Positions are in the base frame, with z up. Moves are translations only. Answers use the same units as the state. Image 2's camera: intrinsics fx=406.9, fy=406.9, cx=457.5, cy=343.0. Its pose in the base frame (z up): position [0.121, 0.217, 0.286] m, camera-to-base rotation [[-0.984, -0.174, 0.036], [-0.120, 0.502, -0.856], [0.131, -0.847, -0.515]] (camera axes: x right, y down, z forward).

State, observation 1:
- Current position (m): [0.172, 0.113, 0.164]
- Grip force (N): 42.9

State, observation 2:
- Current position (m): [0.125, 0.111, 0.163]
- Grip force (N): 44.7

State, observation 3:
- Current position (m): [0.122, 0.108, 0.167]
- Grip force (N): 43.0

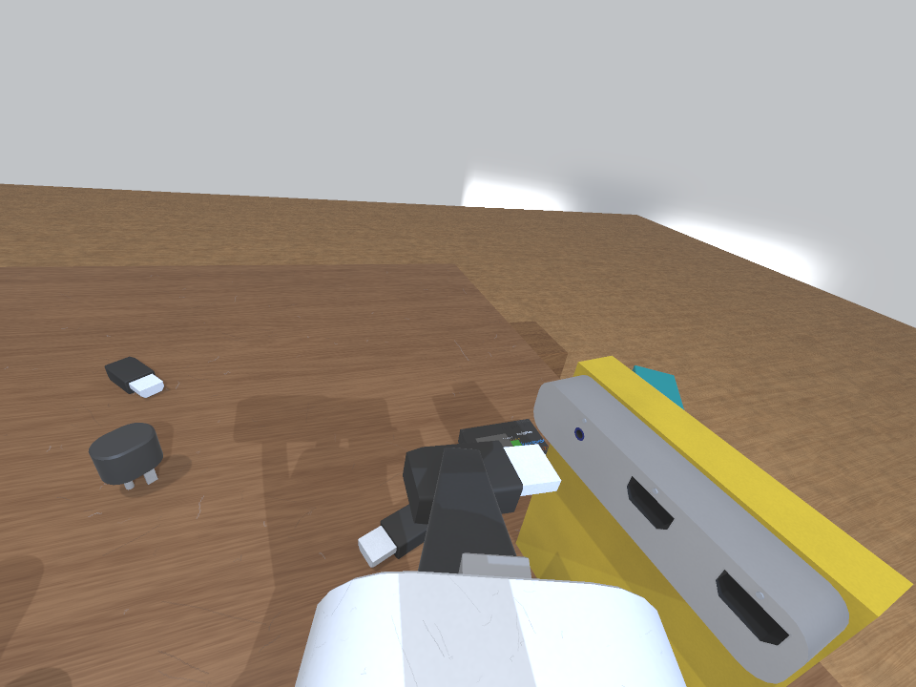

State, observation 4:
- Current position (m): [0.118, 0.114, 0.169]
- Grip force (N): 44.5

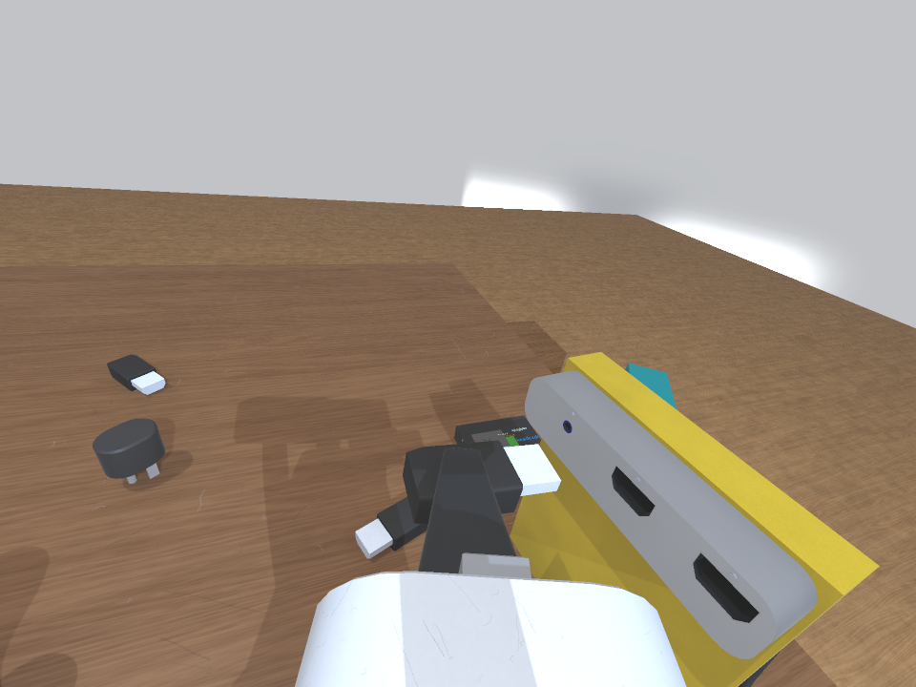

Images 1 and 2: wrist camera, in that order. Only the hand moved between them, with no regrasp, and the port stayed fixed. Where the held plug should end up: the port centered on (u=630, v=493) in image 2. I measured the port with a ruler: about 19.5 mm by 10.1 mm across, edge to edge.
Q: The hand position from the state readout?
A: [0.118, 0.114, 0.169]
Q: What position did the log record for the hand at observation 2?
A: [0.125, 0.111, 0.163]
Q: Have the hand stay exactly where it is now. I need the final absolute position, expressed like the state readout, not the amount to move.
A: [0.118, 0.114, 0.169]
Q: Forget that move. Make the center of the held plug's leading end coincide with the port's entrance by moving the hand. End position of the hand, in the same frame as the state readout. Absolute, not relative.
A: [0.085, 0.117, 0.168]
